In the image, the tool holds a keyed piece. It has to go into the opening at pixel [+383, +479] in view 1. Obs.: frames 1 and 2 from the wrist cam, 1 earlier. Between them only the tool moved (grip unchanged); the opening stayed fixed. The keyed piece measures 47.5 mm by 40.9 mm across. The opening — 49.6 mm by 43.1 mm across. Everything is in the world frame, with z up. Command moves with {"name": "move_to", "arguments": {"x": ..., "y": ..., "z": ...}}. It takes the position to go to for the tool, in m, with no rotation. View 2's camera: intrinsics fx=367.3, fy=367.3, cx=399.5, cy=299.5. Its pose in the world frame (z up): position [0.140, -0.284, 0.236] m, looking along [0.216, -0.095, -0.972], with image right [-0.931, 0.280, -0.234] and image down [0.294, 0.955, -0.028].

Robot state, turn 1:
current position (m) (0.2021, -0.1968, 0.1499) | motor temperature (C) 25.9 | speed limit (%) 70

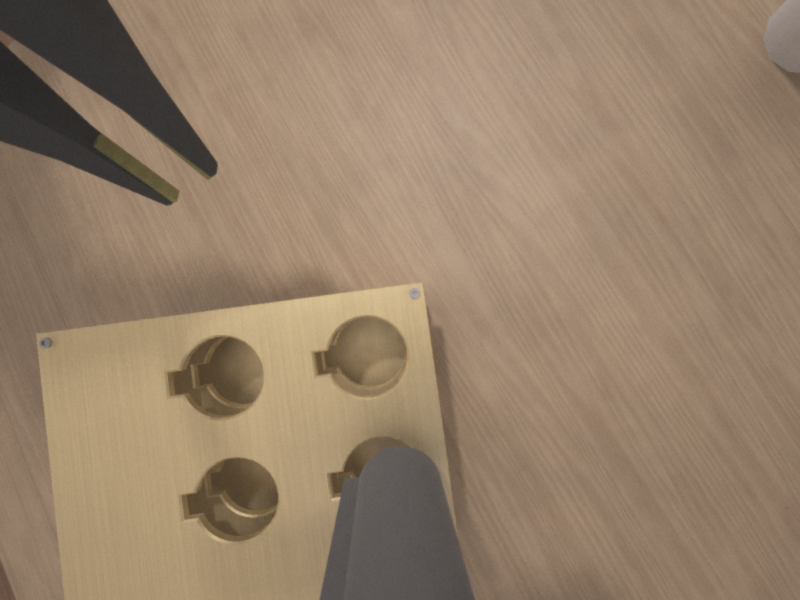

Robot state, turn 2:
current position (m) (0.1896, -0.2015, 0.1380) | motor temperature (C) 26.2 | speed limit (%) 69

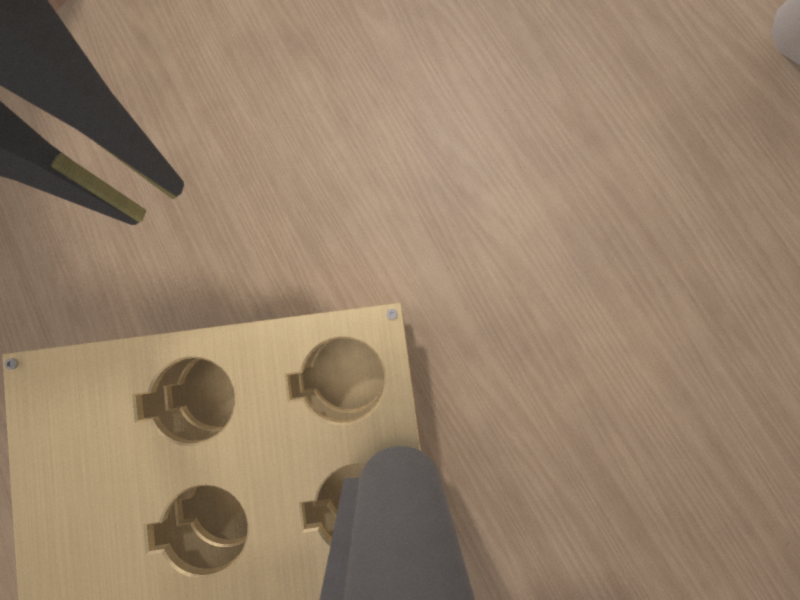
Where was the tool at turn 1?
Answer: (0.2021, -0.1968, 0.1499)

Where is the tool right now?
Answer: (0.1896, -0.2015, 0.1380)
